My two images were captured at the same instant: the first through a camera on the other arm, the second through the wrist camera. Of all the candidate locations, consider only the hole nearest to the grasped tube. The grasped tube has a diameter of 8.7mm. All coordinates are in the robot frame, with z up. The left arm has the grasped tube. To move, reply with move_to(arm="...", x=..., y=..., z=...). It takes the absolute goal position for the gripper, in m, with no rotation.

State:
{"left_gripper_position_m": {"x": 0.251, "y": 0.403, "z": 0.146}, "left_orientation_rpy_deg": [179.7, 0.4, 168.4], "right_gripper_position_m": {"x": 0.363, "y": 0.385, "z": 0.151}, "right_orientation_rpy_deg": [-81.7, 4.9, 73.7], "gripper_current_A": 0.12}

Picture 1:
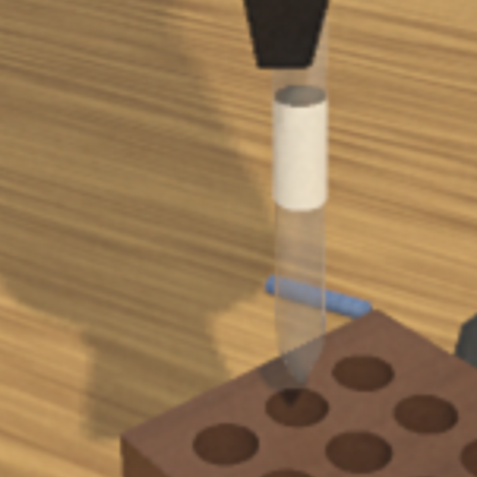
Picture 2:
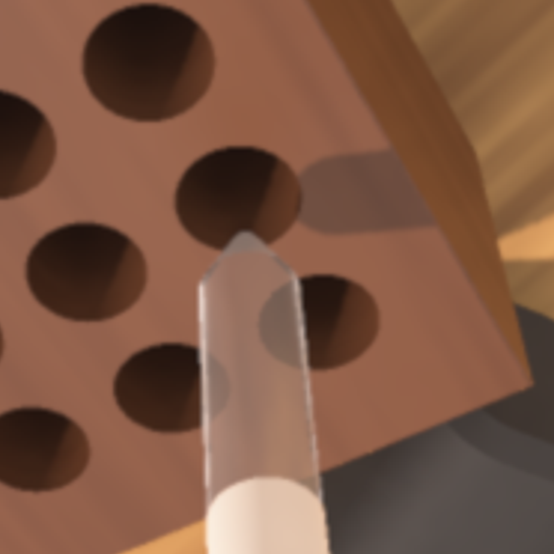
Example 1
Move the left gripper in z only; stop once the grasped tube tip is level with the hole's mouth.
move_to(arm="left", x=0.251, y=0.403, z=0.140)
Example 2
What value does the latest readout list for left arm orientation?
[179.7, 0.4, 168.4]
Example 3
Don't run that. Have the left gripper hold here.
move_to(arm="left", x=0.251, y=0.403, z=0.146)
